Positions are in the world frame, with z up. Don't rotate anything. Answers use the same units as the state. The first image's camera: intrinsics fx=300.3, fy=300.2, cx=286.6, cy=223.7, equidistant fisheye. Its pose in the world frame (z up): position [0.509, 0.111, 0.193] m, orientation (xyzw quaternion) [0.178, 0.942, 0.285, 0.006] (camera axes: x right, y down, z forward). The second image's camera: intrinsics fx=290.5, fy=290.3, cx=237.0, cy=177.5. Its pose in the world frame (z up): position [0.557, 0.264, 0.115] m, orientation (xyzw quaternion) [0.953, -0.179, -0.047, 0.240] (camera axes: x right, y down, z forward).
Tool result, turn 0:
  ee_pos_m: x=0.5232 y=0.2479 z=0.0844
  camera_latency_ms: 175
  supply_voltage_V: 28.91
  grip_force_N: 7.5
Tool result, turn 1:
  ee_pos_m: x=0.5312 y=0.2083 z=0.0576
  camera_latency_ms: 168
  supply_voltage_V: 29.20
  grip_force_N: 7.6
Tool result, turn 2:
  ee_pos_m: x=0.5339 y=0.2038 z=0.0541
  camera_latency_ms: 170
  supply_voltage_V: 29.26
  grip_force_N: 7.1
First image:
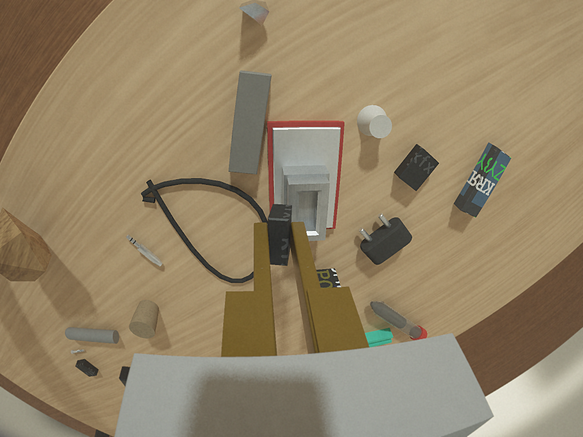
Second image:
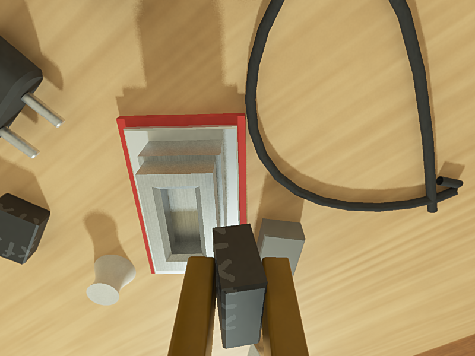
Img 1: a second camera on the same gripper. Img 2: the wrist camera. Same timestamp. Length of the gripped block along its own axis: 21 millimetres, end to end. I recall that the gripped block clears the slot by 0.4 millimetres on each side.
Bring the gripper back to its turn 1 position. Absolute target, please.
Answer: x=0.5312 y=0.2083 z=0.0576
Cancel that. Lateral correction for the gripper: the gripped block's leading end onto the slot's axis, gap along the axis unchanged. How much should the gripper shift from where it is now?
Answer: x=-0.0163 y=0.0069 z=0.0000
